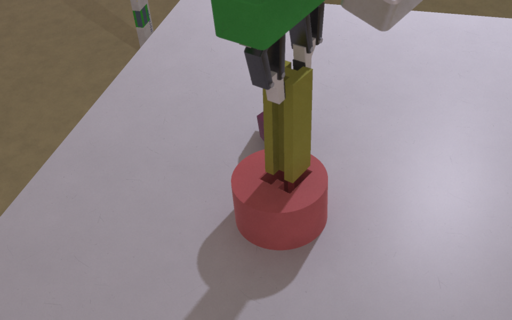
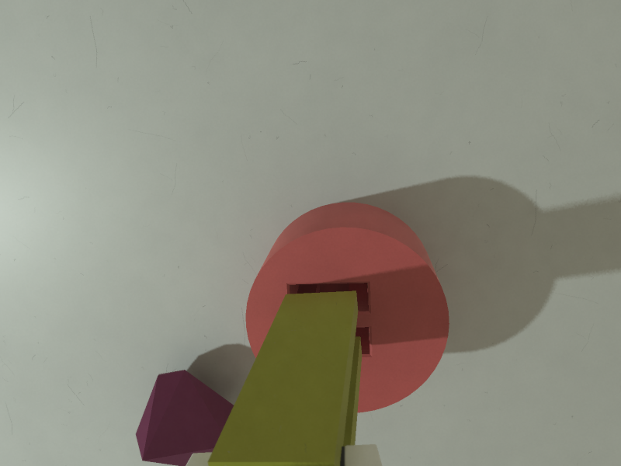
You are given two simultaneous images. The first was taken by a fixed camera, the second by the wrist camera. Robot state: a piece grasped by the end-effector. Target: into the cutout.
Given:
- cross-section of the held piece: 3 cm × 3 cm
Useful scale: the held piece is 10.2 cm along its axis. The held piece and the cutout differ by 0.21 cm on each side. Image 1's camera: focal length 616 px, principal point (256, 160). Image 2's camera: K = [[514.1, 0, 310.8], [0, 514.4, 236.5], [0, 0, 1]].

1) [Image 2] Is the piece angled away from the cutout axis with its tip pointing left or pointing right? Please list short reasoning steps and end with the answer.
Tip at (324, 325)
50 mm back along its center line: (307, 391)
If it were straight, that would be at (315, 391)
The difference has a component of 7.1 px left
At about 2.99 px/mm, that's 7.1 / 2.99 = 2.4 mm
Its rear end leans asin(2.4 / 50) = 3° that way, so its tip points right
Answer: Right
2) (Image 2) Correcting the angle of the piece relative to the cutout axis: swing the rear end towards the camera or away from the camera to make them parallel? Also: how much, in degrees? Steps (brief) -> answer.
Tip at (324, 325)
50 mm back along its center line: (307, 391)
If it were straight, that would be at (315, 391)
The difference has a component of 1.3 px away from the camera
At about 2.61 px/mm, that's 1.3 / 2.61 = 0.5 mm
Its rear end leans asin(0.5 / 50) = 1° that way, so its tip points towards the camera
Answer: Towards, 1°
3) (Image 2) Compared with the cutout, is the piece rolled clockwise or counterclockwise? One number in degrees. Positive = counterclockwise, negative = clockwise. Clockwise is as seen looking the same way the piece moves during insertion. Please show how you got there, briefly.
Across its tip, its midline runs from (289, 326) to (359, 323)
Matched to the cutout, that would run from (289, 324) to (359, 325)
So it's rolled about 3° counterclockwise
Answer: 3
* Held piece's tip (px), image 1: (287, 168)
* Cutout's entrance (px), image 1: (285, 175)
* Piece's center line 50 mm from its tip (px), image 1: (287, 124)
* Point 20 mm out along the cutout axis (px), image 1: (284, 158)
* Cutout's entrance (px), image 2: (330, 320)
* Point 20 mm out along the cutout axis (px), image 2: (327, 342)
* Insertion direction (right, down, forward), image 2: [0.08, -0.28, 0.96]
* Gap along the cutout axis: 7.2 mm
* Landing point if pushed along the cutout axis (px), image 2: (325, 317)
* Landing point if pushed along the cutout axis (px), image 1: (288, 174)
